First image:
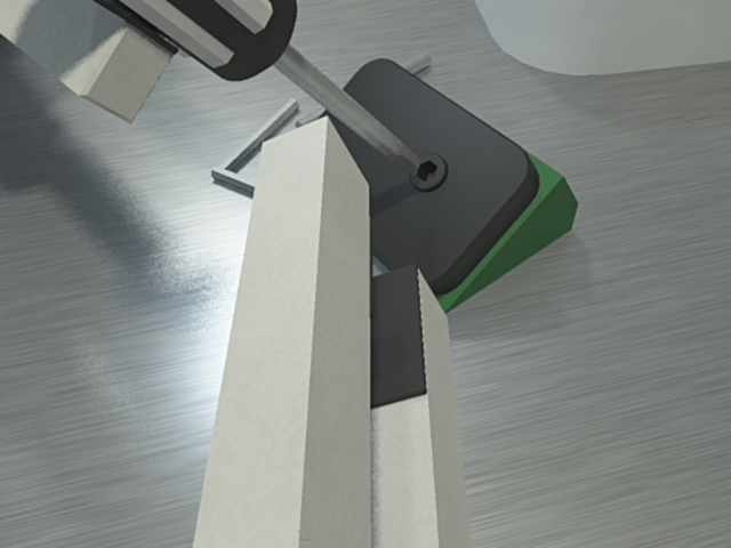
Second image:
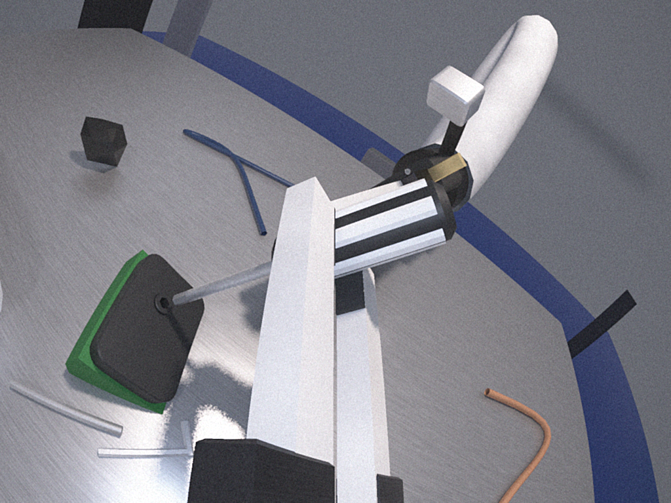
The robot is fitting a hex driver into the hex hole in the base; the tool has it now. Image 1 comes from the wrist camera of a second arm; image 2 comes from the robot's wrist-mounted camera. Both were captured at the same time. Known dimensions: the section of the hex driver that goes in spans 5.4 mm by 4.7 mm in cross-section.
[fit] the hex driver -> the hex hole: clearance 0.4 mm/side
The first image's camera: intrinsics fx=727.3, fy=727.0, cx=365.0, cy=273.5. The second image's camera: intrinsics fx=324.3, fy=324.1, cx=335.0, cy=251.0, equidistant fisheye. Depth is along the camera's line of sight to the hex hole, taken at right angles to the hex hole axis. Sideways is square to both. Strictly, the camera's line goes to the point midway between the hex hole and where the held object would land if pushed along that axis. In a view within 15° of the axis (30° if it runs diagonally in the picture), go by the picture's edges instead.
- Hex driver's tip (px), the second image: (176, 300)
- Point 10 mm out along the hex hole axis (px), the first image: (412, 154)
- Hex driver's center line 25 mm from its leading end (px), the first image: (361, 122)
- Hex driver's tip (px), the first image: (411, 164)

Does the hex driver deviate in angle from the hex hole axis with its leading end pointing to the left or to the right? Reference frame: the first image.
Right

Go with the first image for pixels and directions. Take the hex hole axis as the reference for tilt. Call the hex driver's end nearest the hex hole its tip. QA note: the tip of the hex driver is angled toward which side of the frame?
Right
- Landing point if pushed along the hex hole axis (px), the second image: (167, 304)

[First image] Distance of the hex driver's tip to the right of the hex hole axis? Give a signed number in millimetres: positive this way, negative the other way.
-2
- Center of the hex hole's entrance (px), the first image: (426, 170)

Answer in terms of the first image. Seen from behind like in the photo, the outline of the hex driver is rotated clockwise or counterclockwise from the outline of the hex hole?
counterclockwise

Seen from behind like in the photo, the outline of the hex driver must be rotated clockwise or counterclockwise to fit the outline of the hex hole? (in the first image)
clockwise
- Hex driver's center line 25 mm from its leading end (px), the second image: (212, 288)
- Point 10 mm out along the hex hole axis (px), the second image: (176, 297)
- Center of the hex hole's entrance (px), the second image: (164, 303)

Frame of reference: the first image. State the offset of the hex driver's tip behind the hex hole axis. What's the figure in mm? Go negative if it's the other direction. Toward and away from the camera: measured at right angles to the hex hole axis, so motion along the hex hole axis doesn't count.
-1
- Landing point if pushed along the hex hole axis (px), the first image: (423, 176)

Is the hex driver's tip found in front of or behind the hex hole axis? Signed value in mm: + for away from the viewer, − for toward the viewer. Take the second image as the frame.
1
